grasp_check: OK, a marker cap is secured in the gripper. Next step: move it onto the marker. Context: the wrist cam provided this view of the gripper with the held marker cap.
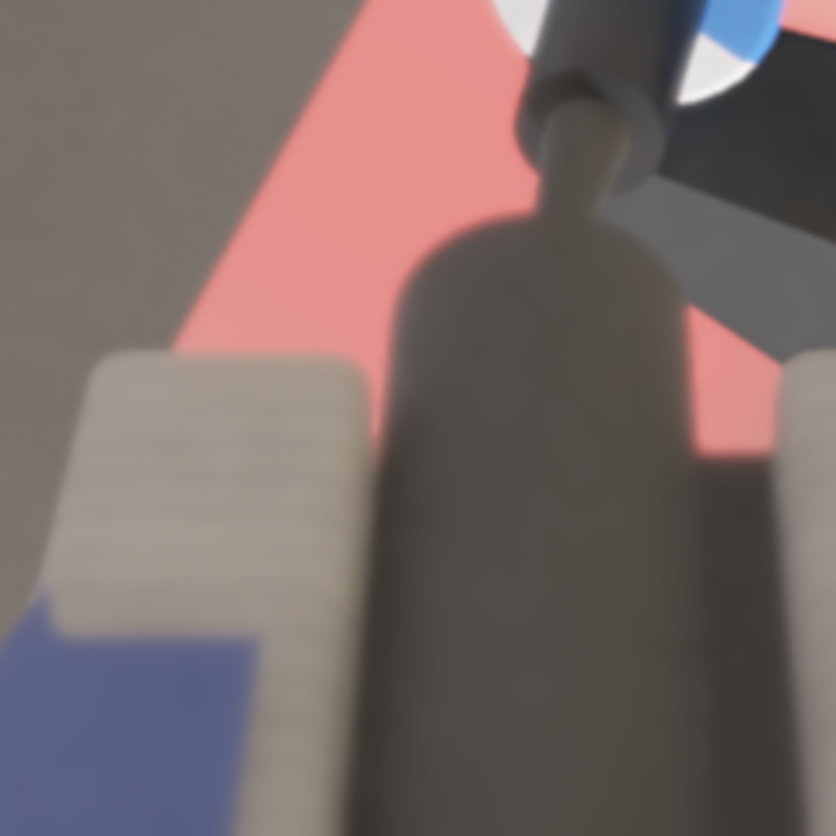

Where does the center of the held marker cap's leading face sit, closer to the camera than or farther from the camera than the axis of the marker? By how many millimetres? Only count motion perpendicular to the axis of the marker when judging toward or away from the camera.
Closer, 4.4 mm
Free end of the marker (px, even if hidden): (552, 251)
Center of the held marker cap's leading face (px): (540, 328)
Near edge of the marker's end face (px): (558, 230)
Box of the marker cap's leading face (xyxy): [389, 205, 691, 445]
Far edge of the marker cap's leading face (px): (506, 442)
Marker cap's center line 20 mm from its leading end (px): (532, 782)
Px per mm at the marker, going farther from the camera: 20.7
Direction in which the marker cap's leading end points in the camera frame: [0.00, -0.46, 0.89]
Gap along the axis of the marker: 9.9 mm
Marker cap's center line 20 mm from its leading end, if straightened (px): (408, 769)
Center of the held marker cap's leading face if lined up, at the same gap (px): (501, 418)
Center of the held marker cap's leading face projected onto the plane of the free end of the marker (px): (588, 165)
